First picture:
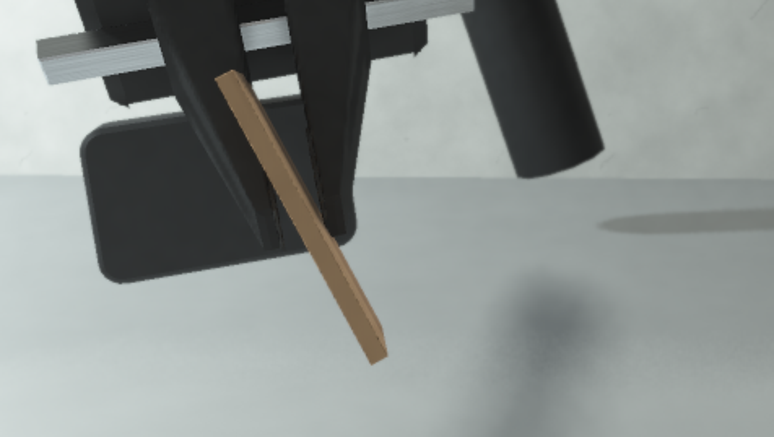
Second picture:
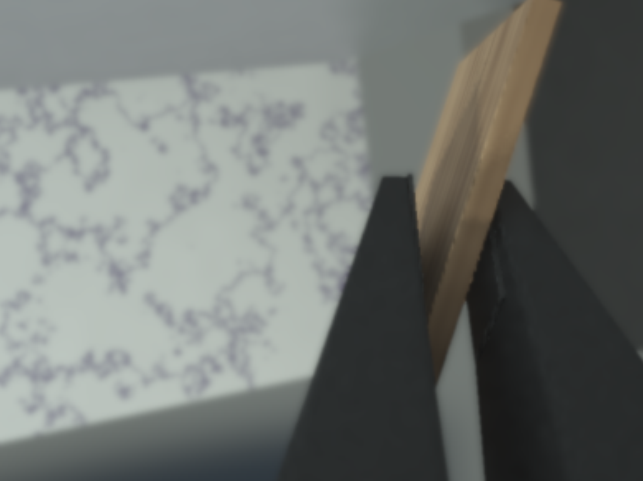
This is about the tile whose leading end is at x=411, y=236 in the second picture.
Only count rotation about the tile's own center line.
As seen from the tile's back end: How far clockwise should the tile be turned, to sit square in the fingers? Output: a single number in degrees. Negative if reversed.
-17
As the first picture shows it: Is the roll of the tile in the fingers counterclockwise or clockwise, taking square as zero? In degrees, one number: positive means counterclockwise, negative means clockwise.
17
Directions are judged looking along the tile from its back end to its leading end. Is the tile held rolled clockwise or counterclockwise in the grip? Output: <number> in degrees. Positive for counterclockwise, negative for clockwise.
-17
